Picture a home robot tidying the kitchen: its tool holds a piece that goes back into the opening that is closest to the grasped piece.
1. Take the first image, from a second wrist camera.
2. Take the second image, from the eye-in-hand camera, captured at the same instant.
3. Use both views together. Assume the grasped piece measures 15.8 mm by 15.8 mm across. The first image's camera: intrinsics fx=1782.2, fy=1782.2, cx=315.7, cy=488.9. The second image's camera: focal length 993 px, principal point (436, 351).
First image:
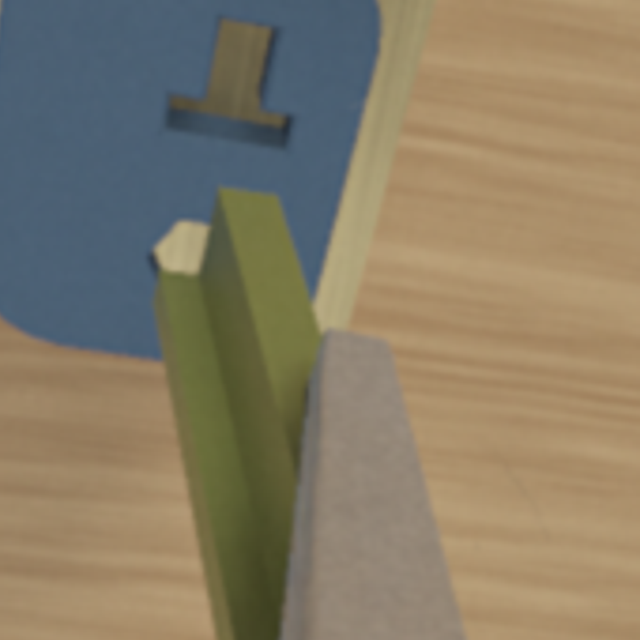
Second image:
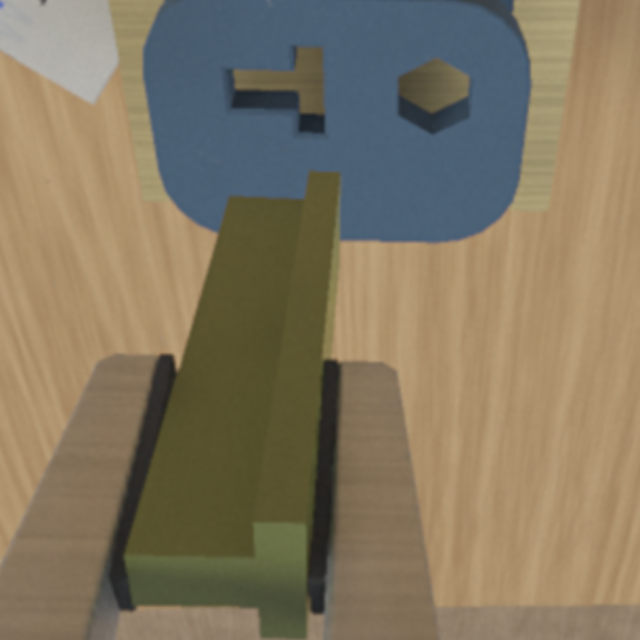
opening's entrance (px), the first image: (237, 85)
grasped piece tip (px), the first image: (232, 251)
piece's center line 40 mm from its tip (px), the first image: (288, 459)
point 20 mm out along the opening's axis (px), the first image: (243, 154)
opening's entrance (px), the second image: (276, 92)
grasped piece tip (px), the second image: (285, 219)
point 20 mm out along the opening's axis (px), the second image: (264, 153)
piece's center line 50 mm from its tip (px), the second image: (242, 451)
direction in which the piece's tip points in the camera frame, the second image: [-0.03, -0.59, 0.80]
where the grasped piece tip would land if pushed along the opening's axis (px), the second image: (302, 97)
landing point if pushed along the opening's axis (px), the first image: (224, 115)
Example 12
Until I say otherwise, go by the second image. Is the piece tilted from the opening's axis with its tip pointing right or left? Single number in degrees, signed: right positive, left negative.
1
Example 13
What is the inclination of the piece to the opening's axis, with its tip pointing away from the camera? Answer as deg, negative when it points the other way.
6
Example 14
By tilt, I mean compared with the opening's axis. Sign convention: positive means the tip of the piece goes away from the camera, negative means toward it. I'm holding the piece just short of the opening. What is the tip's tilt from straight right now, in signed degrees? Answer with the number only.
6
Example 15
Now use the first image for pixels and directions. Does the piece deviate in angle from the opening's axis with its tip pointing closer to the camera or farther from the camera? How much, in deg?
closer, 1°
